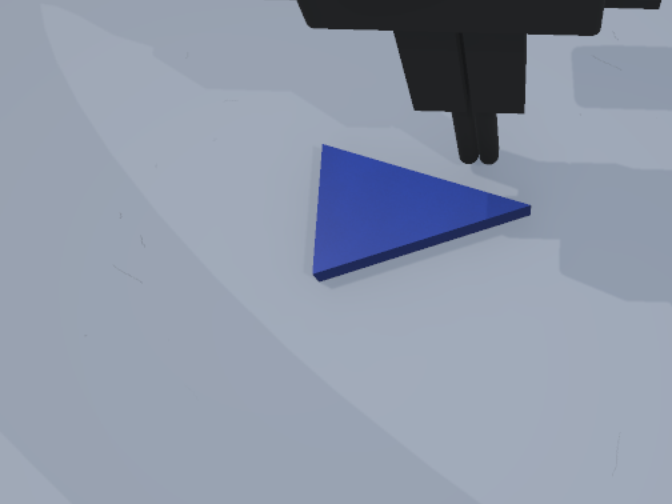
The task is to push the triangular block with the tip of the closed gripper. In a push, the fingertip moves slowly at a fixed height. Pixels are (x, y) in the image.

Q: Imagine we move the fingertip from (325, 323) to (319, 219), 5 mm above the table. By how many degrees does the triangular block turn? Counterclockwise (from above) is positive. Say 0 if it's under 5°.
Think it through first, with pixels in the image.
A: In the image, it goes mostly up.
The center of mass is at (390, 211).
The push's line passes left of the center of mass.
Pushing up, left of the center of mass, turns it clockwise.
Answer: -32
